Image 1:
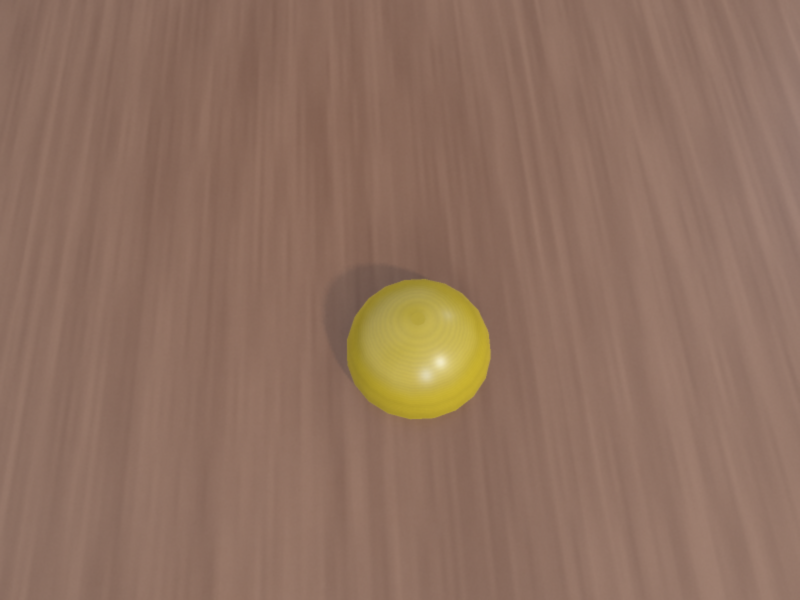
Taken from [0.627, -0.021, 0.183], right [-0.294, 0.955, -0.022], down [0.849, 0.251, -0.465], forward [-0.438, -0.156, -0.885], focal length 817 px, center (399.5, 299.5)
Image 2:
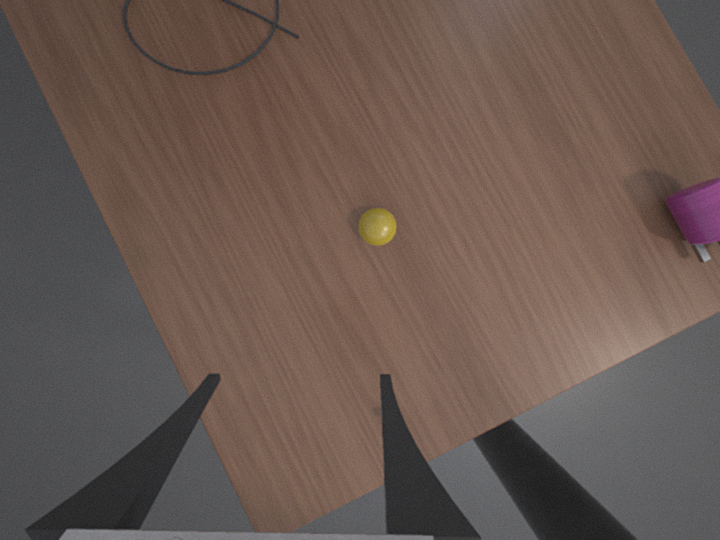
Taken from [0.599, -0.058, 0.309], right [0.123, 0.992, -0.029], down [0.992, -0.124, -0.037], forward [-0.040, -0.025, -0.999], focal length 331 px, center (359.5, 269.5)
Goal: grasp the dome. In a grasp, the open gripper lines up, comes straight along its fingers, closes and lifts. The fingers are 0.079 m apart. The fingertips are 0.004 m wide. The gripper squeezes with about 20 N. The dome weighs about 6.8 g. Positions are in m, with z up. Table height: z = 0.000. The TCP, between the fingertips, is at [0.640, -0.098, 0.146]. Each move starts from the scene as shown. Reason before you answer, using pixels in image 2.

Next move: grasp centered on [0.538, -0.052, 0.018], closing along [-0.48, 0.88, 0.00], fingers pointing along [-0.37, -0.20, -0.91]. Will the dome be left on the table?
Open fingertips: [331, 239] and [404, 187]
Their height above the table: 0.018 m
Way in: clear.
Between the pads: nothing. They close 0.003 m to the side of it.
Answer: Yes.

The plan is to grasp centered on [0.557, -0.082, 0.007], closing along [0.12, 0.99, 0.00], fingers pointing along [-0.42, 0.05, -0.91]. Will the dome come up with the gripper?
Open fingertips: [296, 240] and [382, 240]
Their height above the table: 0.007 m
Way in: a finger hits the dome at [382, 239].
Answer: No.
